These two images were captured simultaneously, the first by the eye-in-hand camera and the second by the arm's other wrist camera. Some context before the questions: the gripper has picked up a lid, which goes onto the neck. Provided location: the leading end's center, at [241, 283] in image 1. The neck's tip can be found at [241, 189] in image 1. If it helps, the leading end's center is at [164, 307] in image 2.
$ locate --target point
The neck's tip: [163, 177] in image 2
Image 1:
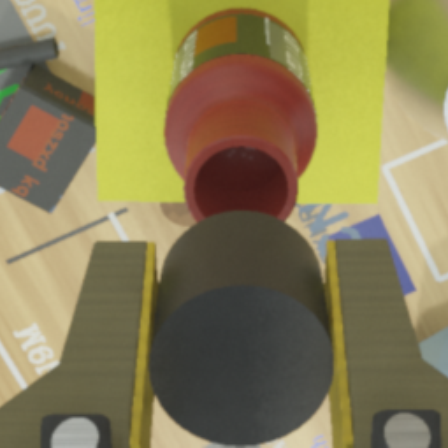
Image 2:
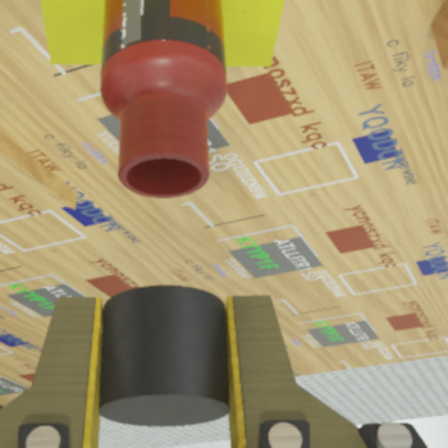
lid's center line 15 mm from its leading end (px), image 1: [241, 356]
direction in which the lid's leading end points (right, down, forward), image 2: [-0.01, -0.81, 0.59]
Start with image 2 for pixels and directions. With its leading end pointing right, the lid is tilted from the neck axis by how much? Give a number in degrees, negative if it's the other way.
0
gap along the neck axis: 25 mm
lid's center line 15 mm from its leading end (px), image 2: [164, 399]
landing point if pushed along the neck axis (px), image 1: [241, 189]
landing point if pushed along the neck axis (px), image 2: [163, 177]
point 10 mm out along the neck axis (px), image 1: [241, 223]
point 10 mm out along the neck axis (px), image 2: [164, 225]
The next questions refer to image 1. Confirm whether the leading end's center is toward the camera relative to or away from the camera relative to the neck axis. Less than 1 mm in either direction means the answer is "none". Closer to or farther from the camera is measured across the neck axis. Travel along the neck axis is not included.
none
